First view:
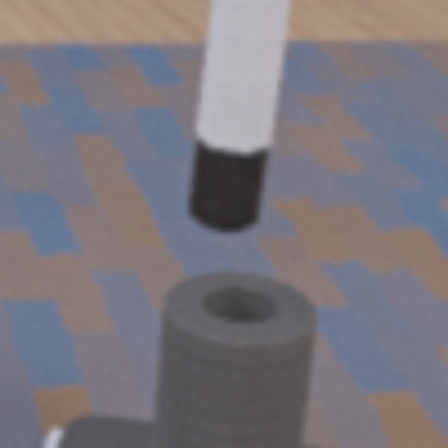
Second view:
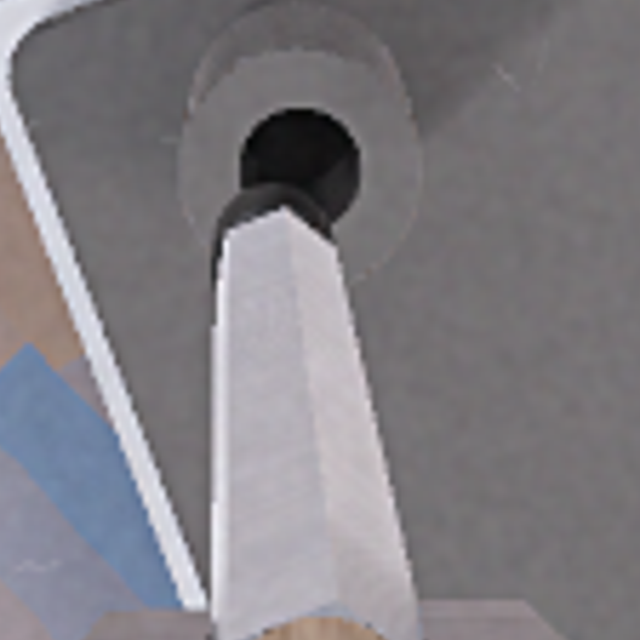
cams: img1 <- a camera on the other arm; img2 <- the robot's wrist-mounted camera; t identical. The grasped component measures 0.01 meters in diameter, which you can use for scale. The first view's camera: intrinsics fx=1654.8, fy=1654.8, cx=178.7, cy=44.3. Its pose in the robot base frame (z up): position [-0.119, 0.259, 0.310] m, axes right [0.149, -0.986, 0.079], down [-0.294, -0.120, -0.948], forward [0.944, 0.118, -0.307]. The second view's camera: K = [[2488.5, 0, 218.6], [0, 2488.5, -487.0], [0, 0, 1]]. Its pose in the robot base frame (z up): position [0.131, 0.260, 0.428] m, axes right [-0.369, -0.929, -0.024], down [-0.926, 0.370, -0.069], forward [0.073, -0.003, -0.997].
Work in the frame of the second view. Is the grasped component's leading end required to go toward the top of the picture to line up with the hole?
yes
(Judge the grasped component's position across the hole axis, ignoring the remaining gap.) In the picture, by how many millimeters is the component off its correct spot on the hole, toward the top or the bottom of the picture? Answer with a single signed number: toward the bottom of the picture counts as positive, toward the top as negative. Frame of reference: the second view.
+3 mm
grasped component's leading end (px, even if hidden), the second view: (272,243)
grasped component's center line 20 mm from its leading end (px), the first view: (240,82)
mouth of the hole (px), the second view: (300,170)
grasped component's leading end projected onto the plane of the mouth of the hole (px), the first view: (214,308)
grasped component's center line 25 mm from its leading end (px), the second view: (279,308)
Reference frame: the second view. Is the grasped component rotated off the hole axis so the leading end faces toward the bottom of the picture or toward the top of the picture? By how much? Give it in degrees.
2° down
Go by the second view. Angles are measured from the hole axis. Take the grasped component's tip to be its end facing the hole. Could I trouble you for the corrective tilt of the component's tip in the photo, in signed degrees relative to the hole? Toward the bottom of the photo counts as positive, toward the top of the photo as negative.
-2°
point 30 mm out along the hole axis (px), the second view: (303,246)
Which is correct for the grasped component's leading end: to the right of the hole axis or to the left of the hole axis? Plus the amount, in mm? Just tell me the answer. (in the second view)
2 mm left
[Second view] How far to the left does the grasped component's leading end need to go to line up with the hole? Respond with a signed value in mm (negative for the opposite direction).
-2
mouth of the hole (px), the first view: (240,305)
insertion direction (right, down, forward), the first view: [-0.08, 0.95, 0.31]
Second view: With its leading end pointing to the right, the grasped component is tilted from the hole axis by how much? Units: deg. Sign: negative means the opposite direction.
-1
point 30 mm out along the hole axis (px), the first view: (260,104)
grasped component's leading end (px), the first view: (222,220)
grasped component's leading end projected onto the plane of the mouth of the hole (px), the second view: (273,209)
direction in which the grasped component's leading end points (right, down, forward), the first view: [-0.11, 0.95, 0.29]
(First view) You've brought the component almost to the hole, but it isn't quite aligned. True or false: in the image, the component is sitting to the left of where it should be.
True
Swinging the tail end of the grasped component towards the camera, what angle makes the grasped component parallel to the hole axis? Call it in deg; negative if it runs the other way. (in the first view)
1
